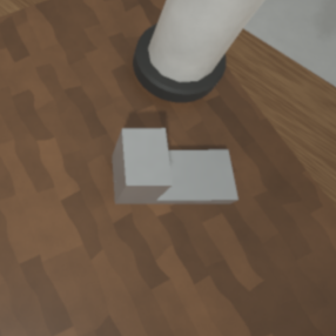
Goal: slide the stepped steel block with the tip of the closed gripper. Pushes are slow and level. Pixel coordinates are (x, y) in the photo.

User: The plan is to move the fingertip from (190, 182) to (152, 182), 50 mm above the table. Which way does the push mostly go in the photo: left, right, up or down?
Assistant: left

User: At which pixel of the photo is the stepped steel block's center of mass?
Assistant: (156, 171)

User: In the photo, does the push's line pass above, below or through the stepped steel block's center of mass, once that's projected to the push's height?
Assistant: Below it

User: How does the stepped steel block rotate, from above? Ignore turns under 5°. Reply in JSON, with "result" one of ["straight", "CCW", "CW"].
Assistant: {"result": "CW"}
